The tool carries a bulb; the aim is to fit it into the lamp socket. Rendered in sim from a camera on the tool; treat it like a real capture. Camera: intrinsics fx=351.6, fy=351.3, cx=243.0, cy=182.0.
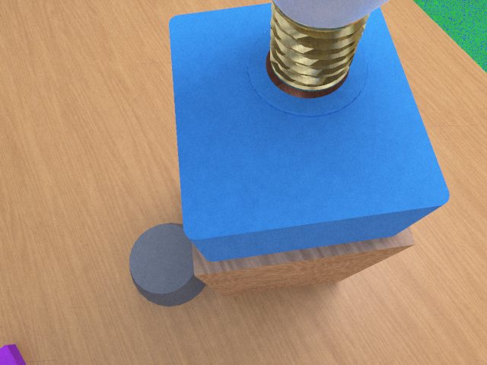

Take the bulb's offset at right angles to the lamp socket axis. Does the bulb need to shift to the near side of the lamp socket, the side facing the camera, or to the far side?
far

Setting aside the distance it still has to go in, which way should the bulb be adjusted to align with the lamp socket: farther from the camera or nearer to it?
Farther

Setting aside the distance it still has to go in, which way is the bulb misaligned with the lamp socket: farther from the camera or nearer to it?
Nearer
